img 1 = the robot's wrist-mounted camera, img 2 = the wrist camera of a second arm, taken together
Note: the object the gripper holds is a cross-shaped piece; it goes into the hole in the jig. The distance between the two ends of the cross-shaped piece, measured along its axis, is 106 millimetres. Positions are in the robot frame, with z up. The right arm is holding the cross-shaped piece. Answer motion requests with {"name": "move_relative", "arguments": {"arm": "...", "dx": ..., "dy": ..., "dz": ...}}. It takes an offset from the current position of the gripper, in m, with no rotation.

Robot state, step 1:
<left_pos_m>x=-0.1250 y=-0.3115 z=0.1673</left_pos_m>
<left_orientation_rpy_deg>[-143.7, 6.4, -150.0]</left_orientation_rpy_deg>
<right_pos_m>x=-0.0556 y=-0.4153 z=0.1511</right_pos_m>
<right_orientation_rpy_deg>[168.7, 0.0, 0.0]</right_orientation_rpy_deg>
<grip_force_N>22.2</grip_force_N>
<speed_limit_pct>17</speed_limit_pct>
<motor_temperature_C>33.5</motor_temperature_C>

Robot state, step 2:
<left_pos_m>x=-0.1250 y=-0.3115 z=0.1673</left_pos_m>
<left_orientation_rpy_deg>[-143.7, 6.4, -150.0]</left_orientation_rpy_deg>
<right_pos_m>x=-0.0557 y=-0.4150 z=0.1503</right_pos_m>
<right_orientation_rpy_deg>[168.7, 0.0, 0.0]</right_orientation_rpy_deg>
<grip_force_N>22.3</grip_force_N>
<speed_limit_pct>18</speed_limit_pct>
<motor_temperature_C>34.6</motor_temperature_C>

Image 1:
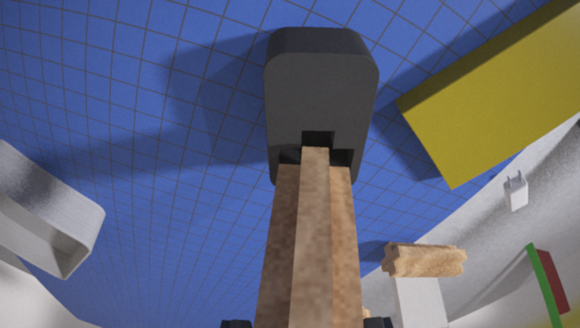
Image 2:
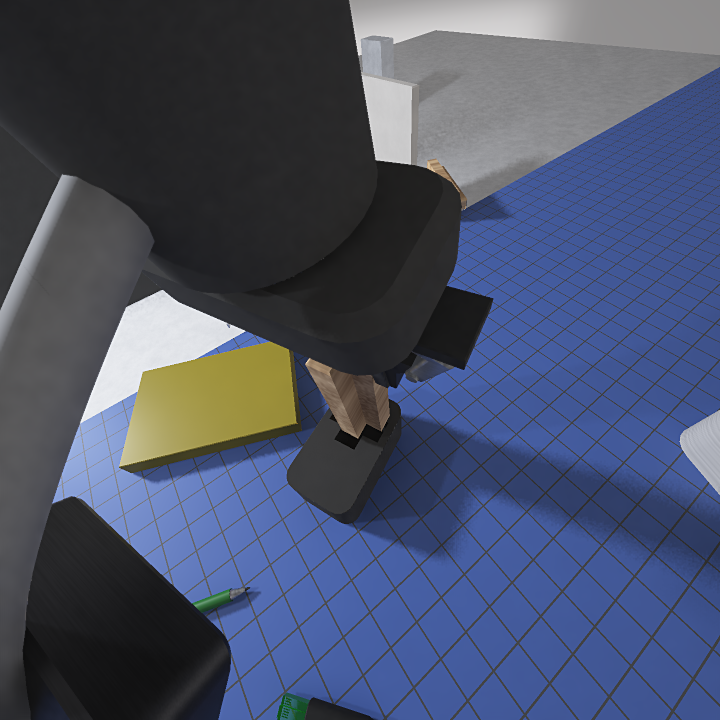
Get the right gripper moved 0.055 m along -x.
{"name": "move_relative", "arguments": {"arm": "right", "dx": -0.0550, "dy": 0.0000, "dz": 0.0000}}
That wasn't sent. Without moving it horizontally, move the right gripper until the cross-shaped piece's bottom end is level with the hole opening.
{"name": "move_relative", "arguments": {"arm": "right", "dx": 0.0000, "dy": 0.0000, "dz": -0.0055}}
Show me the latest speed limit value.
18%
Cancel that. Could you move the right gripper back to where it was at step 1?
{"name": "move_relative", "arguments": {"arm": "right", "dx": 0.0001, "dy": -0.0003, "dz": 0.0008}}
